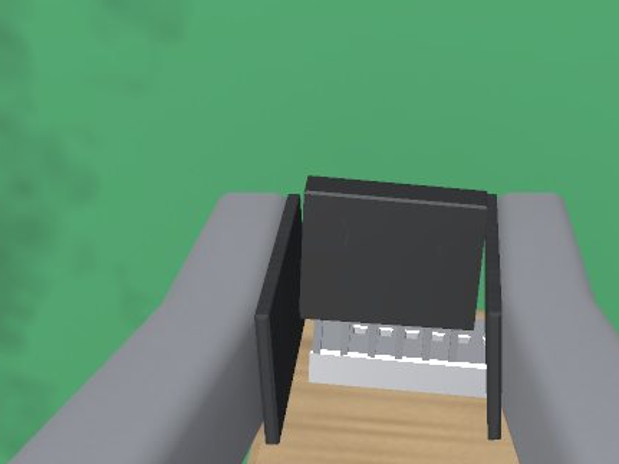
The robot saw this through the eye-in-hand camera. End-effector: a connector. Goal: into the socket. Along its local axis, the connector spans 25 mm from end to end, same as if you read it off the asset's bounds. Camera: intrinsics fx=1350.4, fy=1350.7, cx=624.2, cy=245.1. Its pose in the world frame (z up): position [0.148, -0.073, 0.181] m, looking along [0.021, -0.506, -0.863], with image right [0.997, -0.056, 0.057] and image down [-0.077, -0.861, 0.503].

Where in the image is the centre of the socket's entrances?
[424, 335]

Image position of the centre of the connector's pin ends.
[385, 355]

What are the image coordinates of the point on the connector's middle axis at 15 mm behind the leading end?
[392, 258]

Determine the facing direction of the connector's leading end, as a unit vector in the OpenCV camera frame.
[-0.15, 0.86, 0.49]

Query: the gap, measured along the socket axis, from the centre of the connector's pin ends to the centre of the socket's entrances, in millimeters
1.0

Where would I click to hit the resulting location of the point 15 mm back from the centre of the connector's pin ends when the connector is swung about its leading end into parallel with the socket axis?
[392, 258]

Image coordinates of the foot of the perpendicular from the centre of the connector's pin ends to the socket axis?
[425, 329]

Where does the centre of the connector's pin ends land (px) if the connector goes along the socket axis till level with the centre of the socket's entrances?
[384, 362]

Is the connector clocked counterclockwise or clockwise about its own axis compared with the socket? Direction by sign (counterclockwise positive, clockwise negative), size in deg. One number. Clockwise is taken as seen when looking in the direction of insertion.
2

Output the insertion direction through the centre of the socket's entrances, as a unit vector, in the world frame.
[-0.21, -0.98, 0.00]

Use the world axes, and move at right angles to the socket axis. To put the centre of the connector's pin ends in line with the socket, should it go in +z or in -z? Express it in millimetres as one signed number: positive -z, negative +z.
7.0

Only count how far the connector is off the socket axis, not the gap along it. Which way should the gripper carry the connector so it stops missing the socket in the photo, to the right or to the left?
It should carry it to the right.

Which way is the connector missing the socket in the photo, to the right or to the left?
It's missing it to the left.

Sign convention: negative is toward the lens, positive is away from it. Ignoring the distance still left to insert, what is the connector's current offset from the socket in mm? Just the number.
-6.9

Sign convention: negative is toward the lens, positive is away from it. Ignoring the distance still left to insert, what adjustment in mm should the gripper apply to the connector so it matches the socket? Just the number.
6.9

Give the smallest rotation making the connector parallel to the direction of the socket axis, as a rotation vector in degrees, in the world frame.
[0, 0, 0]

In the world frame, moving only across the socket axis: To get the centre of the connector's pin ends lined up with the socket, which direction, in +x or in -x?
+x

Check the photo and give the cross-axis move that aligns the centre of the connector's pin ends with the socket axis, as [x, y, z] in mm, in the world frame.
[4.7, -1.0, -7.0]

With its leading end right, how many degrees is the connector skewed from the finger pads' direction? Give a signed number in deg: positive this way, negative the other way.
-6

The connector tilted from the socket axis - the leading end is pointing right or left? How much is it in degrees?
0°

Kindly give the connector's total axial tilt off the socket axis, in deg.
0
